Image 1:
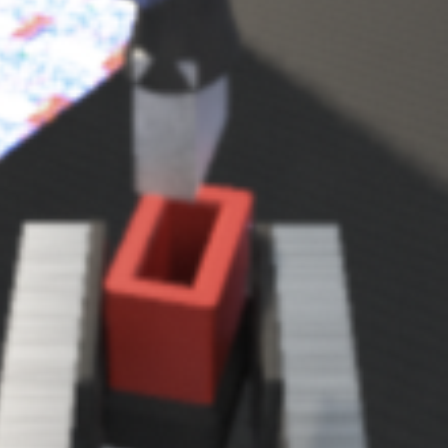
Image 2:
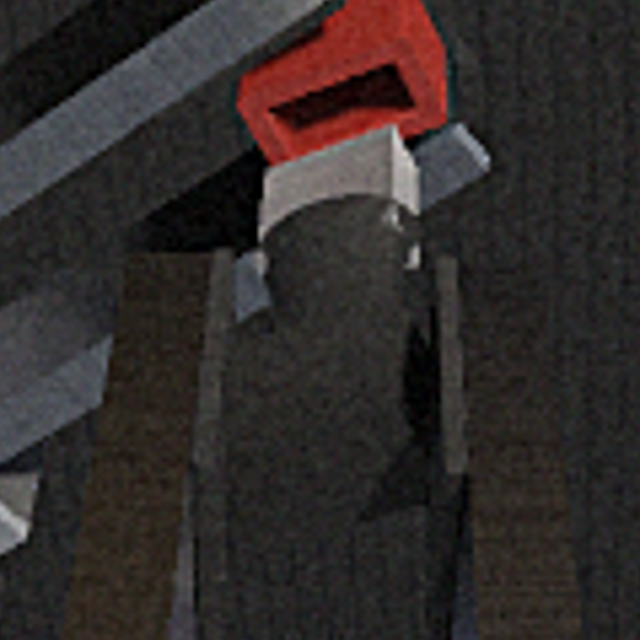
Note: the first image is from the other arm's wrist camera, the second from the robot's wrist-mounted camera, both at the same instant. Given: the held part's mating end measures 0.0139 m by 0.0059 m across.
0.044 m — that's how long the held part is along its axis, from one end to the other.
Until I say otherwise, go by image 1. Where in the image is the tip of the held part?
(182, 158)

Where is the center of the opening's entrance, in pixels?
(181, 239)

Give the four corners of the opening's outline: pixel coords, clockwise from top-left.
(168, 195), (223, 203), (194, 286), (135, 276)

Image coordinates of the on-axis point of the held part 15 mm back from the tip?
(182, 31)

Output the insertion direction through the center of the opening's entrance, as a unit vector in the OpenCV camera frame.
[0.00, 0.85, 0.53]

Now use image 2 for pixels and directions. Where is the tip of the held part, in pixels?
(341, 167)

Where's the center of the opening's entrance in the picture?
(342, 111)

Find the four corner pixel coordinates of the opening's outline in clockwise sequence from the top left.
(267, 112), (392, 64), (416, 110), (293, 156)

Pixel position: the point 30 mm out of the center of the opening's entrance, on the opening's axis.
(336, 292)

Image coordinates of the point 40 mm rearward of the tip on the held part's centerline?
(327, 444)

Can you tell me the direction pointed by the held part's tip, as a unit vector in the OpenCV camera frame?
[0.04, -0.53, 0.85]

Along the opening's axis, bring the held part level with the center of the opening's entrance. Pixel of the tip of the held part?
(343, 111)

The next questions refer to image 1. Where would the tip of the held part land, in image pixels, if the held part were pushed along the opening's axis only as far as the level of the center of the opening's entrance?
(181, 238)

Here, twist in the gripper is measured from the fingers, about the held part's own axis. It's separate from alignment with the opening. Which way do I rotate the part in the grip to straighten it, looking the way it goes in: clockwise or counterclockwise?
clockwise
